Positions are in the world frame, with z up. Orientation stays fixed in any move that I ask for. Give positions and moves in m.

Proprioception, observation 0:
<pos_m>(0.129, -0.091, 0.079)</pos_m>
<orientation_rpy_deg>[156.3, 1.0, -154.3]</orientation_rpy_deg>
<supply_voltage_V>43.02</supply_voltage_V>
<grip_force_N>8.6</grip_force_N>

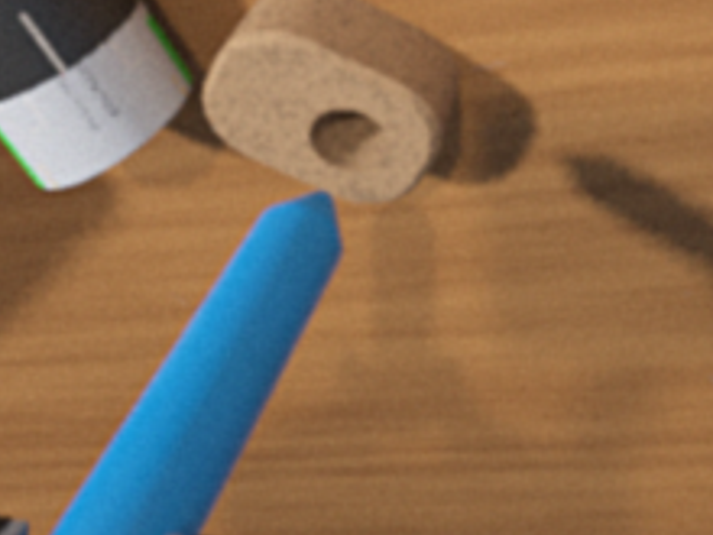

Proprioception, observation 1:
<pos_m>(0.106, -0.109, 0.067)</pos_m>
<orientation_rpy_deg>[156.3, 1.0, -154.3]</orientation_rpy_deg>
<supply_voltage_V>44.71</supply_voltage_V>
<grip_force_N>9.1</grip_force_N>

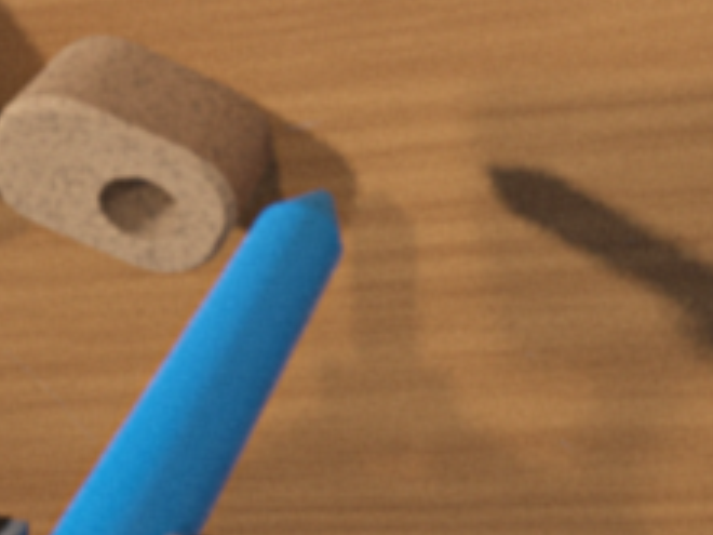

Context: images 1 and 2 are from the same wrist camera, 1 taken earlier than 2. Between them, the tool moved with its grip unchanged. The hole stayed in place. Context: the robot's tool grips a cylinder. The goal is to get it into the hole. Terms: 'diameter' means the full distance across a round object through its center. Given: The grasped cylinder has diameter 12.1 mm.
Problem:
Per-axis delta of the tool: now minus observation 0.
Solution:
(-0.023, -0.018, -0.012)
